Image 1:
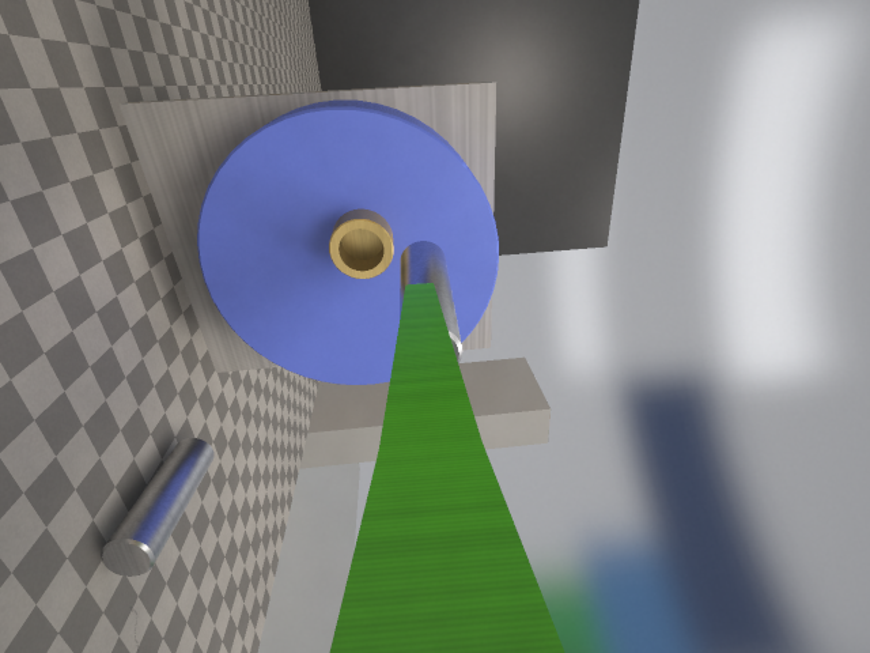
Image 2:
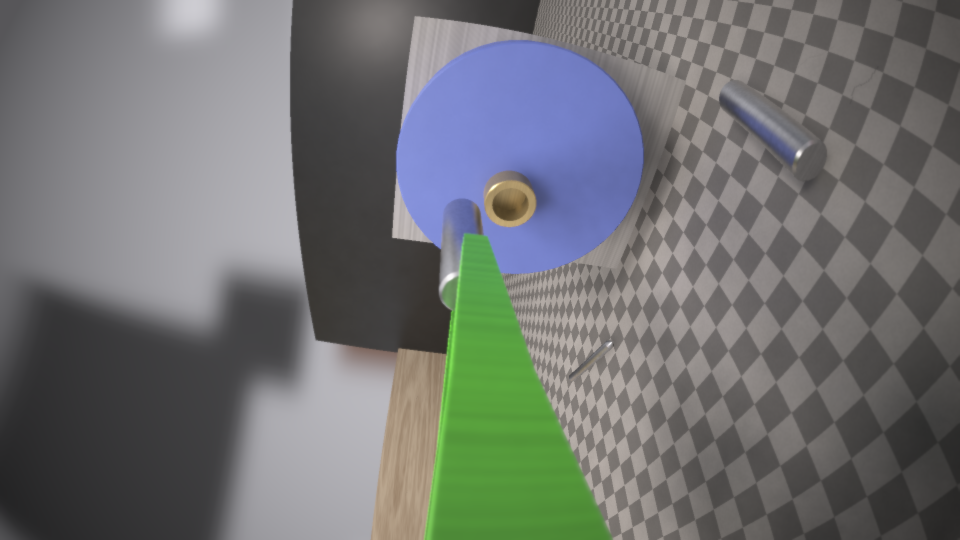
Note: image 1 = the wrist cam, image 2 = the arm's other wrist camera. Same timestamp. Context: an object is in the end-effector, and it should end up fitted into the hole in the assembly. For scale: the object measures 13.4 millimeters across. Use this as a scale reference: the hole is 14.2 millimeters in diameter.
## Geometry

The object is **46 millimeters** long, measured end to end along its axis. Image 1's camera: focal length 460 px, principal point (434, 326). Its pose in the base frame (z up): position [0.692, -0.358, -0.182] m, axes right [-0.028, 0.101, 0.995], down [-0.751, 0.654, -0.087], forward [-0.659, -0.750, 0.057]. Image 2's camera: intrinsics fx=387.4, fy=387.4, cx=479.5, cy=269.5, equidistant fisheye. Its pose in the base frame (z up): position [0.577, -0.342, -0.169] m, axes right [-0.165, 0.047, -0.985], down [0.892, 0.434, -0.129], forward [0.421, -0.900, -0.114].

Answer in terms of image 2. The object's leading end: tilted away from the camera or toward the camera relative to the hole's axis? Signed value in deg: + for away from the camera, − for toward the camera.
2
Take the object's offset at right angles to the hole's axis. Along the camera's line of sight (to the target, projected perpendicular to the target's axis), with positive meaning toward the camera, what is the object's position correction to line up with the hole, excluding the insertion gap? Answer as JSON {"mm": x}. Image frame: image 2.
{"mm": -4}
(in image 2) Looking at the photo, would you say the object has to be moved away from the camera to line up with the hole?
Yes
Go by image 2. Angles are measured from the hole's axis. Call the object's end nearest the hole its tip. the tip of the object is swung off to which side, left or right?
left
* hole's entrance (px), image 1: (361, 250)
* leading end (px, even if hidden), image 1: (422, 261)
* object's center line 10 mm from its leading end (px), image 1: (424, 276)
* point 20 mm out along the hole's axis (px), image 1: (358, 277)
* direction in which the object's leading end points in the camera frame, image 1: [-0.06, -0.55, 0.83]
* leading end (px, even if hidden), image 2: (461, 215)
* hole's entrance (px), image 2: (510, 204)
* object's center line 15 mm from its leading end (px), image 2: (462, 235)
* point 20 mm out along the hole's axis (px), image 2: (515, 230)
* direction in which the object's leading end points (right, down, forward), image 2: [-0.06, -0.55, 0.83]
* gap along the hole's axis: 13 mm
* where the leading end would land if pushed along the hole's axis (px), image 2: (462, 198)
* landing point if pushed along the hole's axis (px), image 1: (419, 244)
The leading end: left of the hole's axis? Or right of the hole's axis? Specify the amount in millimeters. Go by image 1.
right, 19 mm
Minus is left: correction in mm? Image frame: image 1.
-19 mm
